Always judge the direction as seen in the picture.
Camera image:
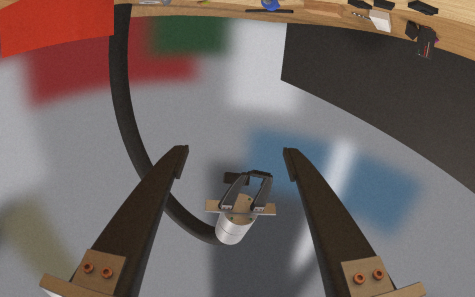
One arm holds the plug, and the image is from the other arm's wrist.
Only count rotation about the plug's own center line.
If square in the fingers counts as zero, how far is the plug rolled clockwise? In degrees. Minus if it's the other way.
7
